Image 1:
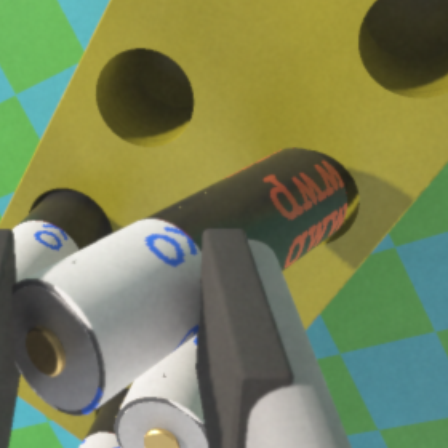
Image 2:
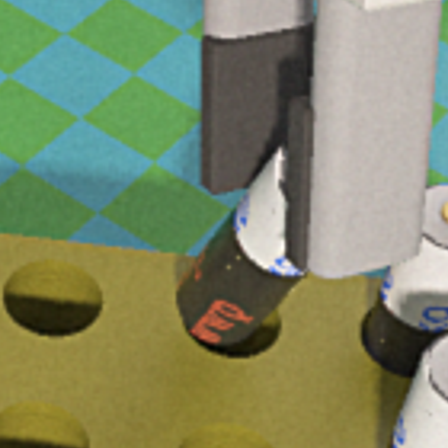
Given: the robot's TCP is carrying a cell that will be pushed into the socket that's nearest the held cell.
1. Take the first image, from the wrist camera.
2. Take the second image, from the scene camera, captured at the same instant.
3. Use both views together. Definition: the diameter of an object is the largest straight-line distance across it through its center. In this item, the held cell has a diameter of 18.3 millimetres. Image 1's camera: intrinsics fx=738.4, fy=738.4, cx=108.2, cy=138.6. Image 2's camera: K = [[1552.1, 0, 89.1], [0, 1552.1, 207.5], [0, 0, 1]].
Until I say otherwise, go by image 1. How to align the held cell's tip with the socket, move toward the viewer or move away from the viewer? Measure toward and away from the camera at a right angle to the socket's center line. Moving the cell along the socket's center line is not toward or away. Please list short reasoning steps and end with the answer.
Image 1: tip at [301, 194], socket at [303, 198]
Image 2: tip at [218, 301], socket at [231, 318]
Let g be the gap along the axis, d the offset away from image 1's camera, and s the offset to the right in image 1
s ≈ -0.6 mm
In image 1 it looks -0.7 mm out along the axis: 0.42 g + 0.91 d = -0.7
In image 2 it looks 2.7 mm out along the axis: 0.65 g + 0.36 d + 0.66 s = 2.7
Solving: g = 7.0 mm, d = -4.0 mm
So: away
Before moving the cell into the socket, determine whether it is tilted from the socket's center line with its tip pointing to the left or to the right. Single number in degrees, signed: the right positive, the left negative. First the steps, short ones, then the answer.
Tip at [301, 194]
50 mm back along its center line: [127, 300]
If it were straight, that would be at [255, 352]
The difference has a component of 140.6 px to the left
At about 7.61 px/mm, that's 140.6 / 7.61 = 18.5 mm
Its rear end leans asin(18.5 / 50) = 22° that way, so its tip points to the right
So: 22
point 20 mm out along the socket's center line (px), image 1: [290, 246]
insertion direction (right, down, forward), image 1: [0.34, -0.34, 0.88]
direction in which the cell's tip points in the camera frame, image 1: [0.67, -0.24, 0.70]
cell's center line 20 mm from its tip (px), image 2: [248, 268]
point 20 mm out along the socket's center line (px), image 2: [247, 254]
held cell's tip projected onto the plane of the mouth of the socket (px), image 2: [213, 323]
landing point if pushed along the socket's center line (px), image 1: [305, 179]
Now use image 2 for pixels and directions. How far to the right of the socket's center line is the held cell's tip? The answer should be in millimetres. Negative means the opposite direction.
-3.3
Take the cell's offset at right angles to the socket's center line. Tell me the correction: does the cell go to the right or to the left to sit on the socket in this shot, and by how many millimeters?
To the right, 3.3 millimeters
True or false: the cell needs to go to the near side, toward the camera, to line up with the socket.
False
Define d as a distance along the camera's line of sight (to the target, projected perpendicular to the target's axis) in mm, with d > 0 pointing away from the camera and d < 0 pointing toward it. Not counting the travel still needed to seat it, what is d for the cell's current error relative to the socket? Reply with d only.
-2.4
